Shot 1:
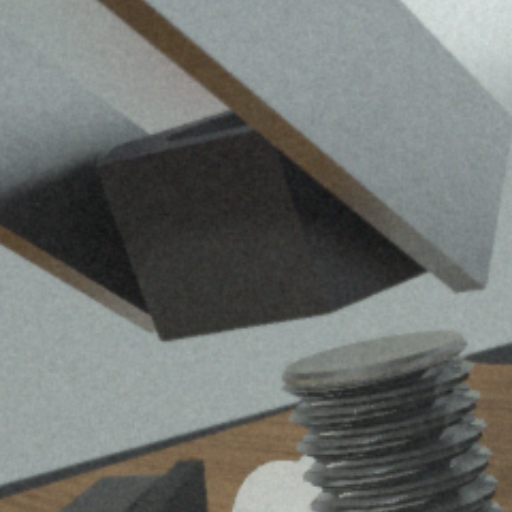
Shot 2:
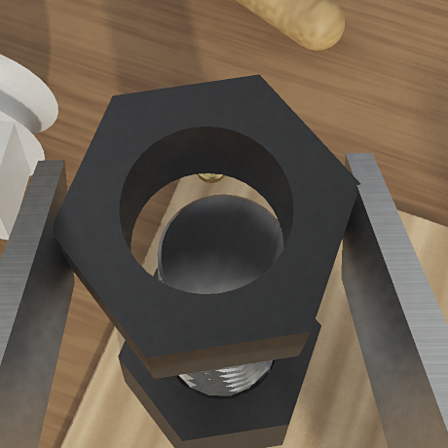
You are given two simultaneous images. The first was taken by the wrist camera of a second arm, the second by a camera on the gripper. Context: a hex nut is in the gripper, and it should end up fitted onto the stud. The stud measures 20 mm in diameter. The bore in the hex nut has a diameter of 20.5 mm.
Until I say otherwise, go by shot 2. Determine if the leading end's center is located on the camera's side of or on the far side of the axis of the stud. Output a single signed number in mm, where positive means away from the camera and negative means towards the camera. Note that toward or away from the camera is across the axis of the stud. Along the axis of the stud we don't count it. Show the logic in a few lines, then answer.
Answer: Shot 2: leading end at [207, 245], stud at [224, 253]
Shot 1: leading end at [322, 277], stud at [373, 350]
Let g be the gap along the axis, d the offset away from shot 2's camera, and s the offset to the right in shot 2
s ≈ -2.4 mm
In shot 2 it looks 0.9 mm out along the axis: 0.38 g + 0.92 d + 0.02 s = 0.9
In shot 1 it looks 8.2 mm out along the axis: 0.99 g + 0.1 d - 0.09 s = 8.2
Solving: g = 8.3 mm, d = -2.4 mm
Answer: -2.4
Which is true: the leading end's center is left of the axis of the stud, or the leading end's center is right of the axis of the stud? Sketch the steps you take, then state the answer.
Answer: Leading end at [207, 245], stud at [224, 253]
Gap along the axis ≈ 8.3 mm
Pushed straight on, it lands at [207, 268]
Its miss has a component of 16.9 px left
Scale that way ≈ 7.04 px/mm
Offset = 16.9 / 7.04 = 2.4 mm
Answer: Left
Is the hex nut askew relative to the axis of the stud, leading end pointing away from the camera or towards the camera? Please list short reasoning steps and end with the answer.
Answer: If it were straight, the hex nut would be seen about 23° from end-on
It's seen about 15° from end-on
Its top leans 23 - 15 = 8° towards the camera, so its leading end points away from the camera
Answer: Away
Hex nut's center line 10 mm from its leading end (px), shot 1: [291, 180]
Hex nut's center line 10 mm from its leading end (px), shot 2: [206, 224]
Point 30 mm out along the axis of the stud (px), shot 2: [228, 153]
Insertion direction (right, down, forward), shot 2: [0.01, 0.53, 0.85]
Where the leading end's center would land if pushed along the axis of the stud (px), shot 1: [340, 357]
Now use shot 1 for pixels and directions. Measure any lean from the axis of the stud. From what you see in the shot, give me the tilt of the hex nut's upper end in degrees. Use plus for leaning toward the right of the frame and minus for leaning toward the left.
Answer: -5°
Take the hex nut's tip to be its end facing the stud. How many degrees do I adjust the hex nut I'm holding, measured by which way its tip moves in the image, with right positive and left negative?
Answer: -5°
